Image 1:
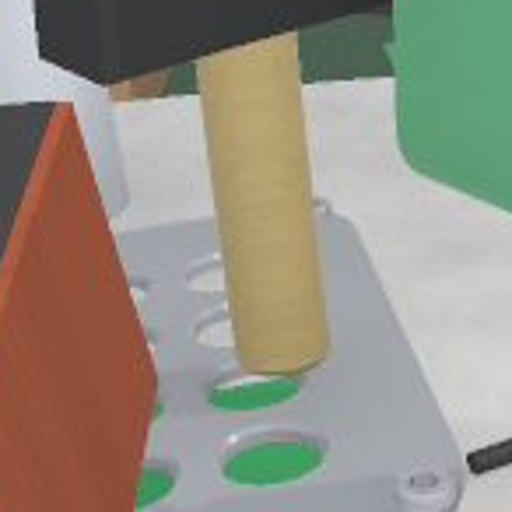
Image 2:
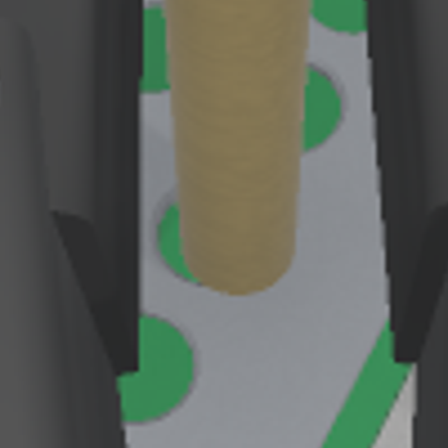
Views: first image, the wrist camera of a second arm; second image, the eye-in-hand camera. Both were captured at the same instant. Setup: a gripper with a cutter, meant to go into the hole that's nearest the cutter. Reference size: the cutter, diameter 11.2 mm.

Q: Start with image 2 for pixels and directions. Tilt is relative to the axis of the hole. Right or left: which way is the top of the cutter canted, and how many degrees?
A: Right, 3 degrees

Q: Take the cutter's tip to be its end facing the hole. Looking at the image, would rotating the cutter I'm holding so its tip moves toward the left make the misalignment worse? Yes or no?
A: Yes

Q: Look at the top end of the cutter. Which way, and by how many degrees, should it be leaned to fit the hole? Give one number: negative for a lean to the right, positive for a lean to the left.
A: +3°

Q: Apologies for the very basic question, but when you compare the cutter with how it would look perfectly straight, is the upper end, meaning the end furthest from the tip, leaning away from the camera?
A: Yes

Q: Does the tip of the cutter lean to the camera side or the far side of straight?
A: It leans to the camera side, by 4°.

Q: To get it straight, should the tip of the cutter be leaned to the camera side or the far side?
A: Lean it 4° to the far side.

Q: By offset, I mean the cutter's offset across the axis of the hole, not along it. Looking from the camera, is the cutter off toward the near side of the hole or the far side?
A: Near side

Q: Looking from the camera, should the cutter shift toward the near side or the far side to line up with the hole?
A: Far side

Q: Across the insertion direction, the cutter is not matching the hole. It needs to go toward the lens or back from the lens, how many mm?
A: Back from the lens, 3.9 mm.

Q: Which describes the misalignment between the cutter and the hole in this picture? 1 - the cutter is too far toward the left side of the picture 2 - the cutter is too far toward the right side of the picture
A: 2

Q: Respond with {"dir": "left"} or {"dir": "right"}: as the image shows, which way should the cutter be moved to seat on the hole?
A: {"dir": "left"}
